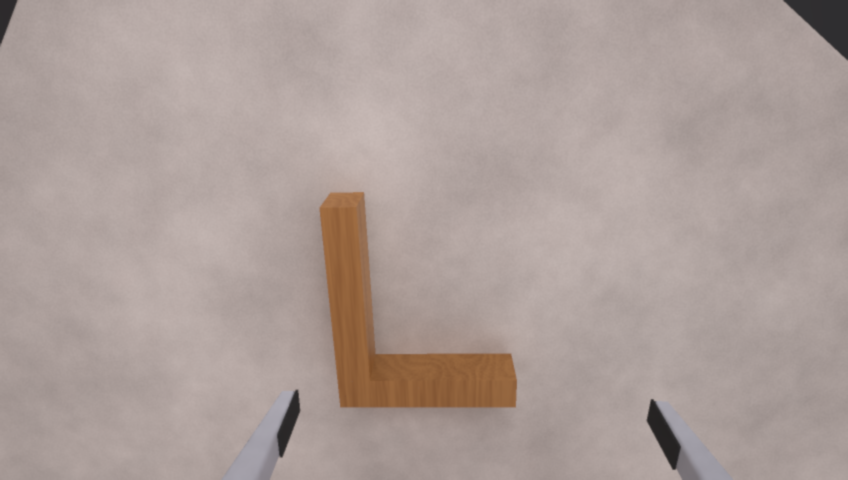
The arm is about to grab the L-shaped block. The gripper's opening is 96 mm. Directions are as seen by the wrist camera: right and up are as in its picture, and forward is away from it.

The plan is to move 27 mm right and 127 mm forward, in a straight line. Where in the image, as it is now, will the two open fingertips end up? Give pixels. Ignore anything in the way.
(409, 325) and (594, 330)

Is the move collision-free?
No.

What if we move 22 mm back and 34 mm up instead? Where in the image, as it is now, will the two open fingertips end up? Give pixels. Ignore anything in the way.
(277, 286) and (689, 295)

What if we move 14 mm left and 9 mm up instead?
(250, 366) and (598, 375)

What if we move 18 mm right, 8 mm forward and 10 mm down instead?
(368, 424) and (700, 433)
